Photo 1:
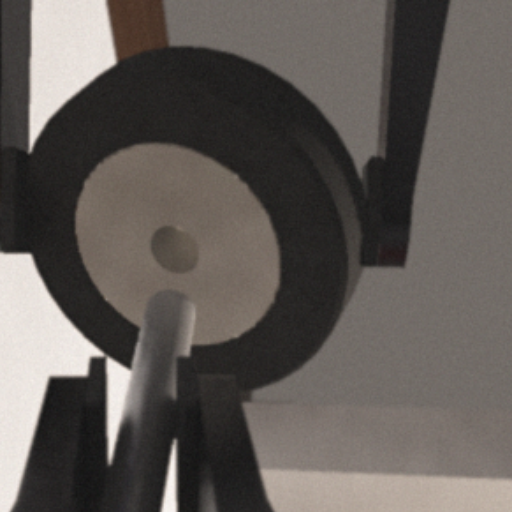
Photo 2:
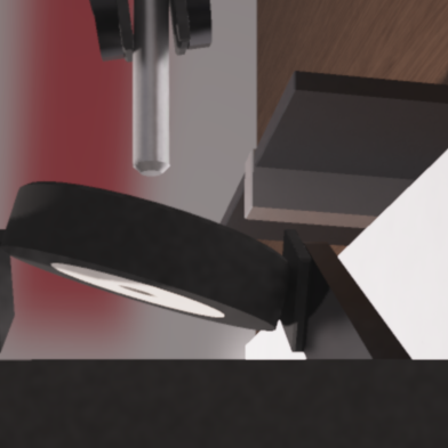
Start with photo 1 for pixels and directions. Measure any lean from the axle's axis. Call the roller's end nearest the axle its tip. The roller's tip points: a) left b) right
a

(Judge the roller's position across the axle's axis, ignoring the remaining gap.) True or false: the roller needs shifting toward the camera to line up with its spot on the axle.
False

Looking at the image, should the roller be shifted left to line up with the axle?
No

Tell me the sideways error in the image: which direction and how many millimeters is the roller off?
Left, 1.1 mm

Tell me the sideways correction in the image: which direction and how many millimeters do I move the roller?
Right, 1.1 mm
